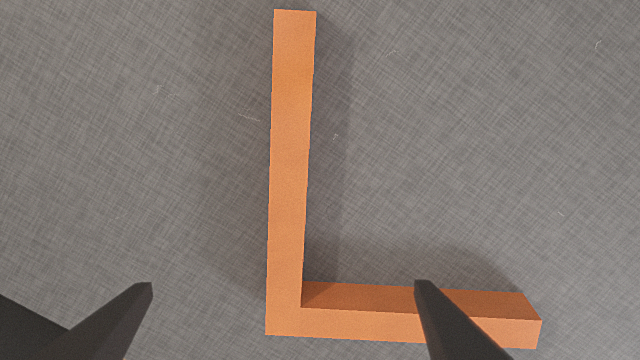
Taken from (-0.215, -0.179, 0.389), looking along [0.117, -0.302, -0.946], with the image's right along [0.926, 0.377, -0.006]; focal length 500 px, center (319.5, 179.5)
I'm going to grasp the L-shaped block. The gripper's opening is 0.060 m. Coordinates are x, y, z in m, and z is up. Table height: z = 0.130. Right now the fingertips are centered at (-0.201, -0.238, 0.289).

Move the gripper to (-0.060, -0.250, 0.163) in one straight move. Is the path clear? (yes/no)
yes
